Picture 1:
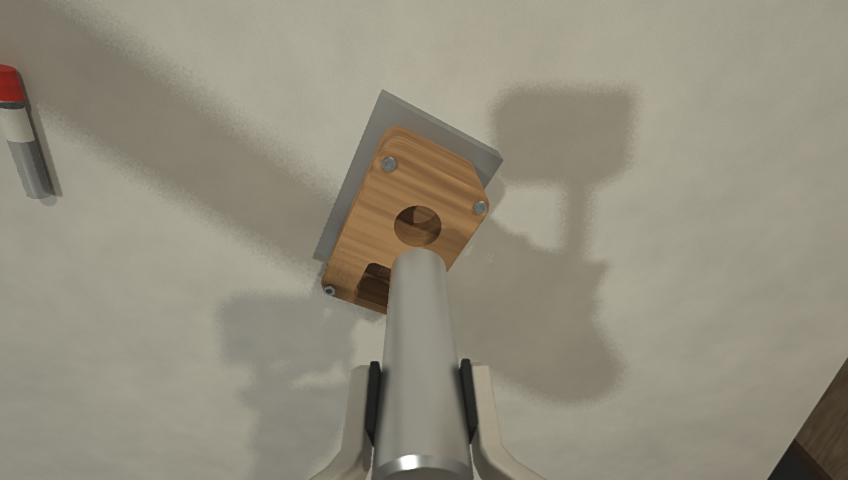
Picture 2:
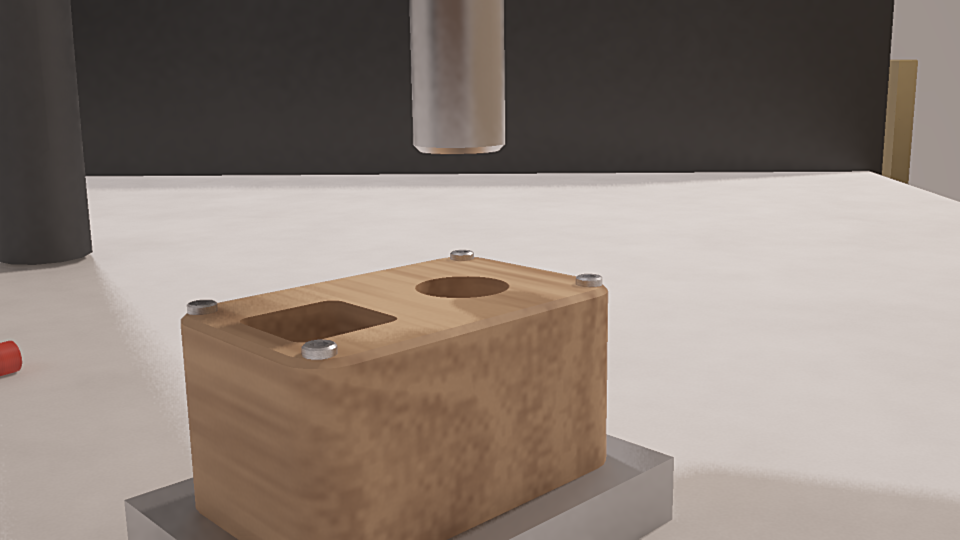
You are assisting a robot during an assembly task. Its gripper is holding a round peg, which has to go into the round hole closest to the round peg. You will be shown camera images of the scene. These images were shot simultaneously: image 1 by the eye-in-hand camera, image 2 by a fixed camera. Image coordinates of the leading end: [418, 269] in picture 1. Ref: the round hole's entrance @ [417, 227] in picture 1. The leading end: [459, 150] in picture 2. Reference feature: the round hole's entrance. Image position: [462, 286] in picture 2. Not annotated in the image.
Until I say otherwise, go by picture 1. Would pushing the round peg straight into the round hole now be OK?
Yes. It's lined up and straight, so push it straight in.
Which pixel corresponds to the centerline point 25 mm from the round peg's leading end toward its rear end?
[419, 321]
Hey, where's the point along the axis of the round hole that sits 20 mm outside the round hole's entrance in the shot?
[418, 253]
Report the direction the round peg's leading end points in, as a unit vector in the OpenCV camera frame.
[-0.03, -0.53, 0.84]
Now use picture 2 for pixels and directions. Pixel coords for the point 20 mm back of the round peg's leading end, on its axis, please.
[457, 53]
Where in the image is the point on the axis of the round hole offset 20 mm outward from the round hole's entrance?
[460, 195]
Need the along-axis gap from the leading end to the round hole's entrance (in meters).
0.0297
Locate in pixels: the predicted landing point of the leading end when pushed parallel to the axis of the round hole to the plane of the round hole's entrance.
[462, 286]
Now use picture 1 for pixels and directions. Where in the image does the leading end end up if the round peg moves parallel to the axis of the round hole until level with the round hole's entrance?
[417, 227]
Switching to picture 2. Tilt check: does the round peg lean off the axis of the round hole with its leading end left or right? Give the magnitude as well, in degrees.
0.0°
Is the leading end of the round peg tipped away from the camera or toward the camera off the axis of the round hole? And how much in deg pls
0.0°
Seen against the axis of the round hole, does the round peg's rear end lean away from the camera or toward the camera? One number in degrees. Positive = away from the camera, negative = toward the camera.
0.0
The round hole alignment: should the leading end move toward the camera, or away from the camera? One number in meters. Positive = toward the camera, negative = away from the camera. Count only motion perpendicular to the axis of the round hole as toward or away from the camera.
0.0000
